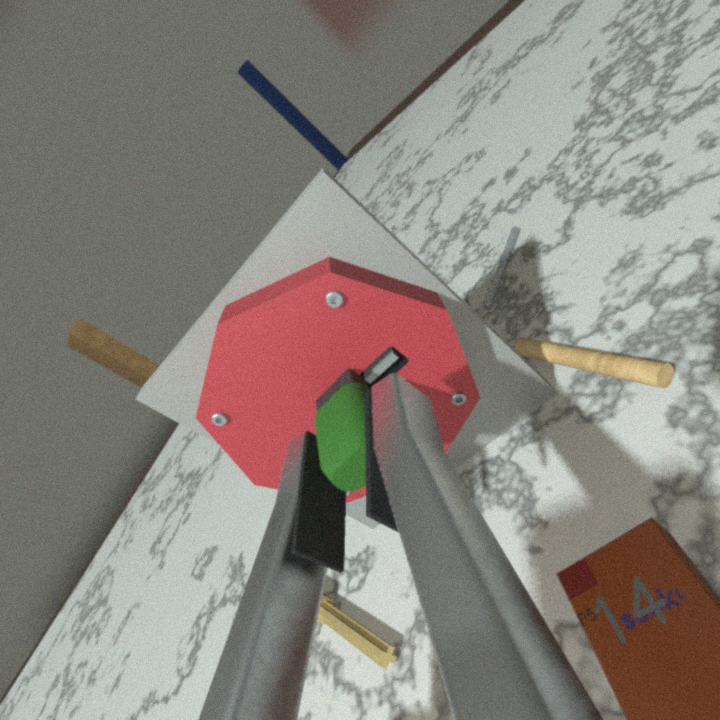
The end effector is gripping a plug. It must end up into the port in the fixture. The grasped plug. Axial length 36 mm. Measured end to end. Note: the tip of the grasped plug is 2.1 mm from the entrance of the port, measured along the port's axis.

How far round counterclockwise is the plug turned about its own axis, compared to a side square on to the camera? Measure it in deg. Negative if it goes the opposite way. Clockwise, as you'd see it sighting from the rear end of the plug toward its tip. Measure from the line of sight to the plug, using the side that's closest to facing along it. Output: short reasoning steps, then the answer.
Across its tip, its midline runs from [323, 407] to [357, 373]
Square to the camera, that would run from [315, 397] to [365, 384]
So it's rolled about 36° counterclockwise
Answer: +36
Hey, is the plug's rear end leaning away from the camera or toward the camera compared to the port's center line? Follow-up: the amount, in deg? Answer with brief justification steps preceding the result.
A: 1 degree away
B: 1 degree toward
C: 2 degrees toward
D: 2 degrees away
Tip at [340, 390]
30 mm back along its center line: [356, 454]
If it were straight, that would be at [344, 459]
The difference has a component of 3.6 px toward the camera
At about 2.81 px/mm, that's 3.6 / 2.81 = 1.3 mm
Its rear end leans asin(1.3 / 30) = 2° that way, so its tip points away from the camera
Answer: C
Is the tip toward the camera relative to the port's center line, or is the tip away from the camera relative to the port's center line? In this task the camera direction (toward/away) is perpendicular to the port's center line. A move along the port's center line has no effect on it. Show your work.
Tip at [340, 390], port at [381, 370]
Gap along the axis ≈ 2.1 mm
Pushed straight in, it lands at [340, 387]
Its miss has a component of 11.5 px away from the camera
Scale that way ≈ 2.59 px/mm
Offset = 11.5 / 2.59 = 4.4 mm
Answer: Away
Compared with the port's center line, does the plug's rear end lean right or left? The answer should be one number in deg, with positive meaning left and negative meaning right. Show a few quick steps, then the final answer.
Tip at [340, 390]
30 mm back along its center line: [356, 454]
If it were straight, that would be at [344, 459]
The difference has a component of 12.5 px right
At about 3.88 px/mm, that's 12.5 / 3.88 = 3.2 mm
Its rear end leans asin(3.2 / 30) = 6° that way, so its tip points left
Answer: -6
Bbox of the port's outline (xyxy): [353, 344, 410, 393]
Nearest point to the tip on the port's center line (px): [382, 373]
